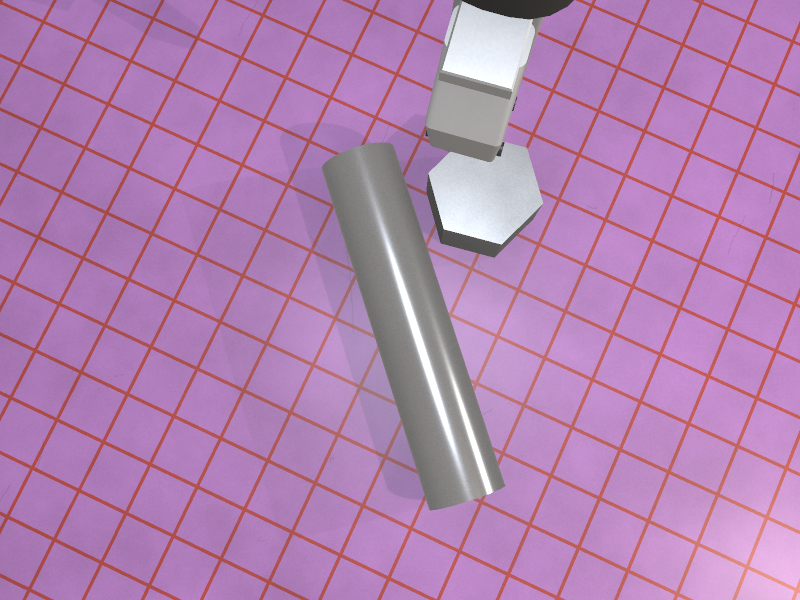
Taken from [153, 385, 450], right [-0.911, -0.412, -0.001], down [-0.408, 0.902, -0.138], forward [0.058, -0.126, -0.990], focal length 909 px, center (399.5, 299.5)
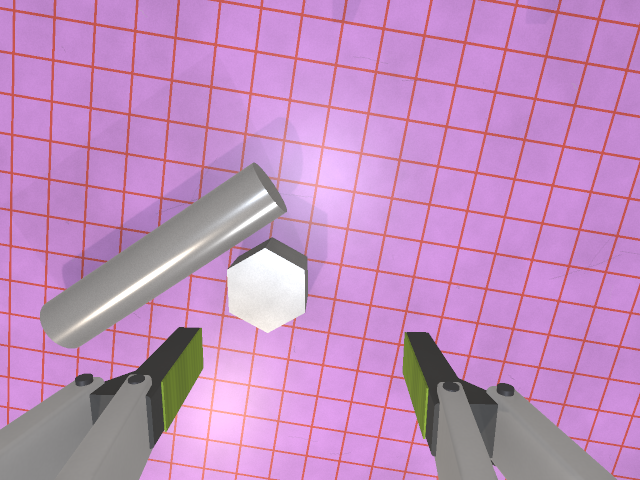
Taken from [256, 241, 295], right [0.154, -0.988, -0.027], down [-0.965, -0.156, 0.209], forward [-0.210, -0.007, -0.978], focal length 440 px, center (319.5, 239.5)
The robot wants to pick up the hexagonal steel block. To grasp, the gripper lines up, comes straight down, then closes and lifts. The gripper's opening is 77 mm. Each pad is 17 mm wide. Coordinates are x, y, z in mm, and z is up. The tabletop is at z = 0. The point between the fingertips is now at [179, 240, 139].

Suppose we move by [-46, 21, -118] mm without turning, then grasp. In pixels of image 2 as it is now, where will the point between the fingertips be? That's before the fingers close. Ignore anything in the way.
[273, 328]

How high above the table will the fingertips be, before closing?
21 mm

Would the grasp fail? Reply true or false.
true

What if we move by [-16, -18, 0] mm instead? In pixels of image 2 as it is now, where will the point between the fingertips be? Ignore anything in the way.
[342, 393]

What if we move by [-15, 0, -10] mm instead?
[298, 372]

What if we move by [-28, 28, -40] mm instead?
[241, 356]

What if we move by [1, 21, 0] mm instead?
[249, 340]

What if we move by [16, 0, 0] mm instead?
[308, 311]

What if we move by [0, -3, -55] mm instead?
[316, 301]

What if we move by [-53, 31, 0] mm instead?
[209, 457]

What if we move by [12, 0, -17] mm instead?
[309, 305]
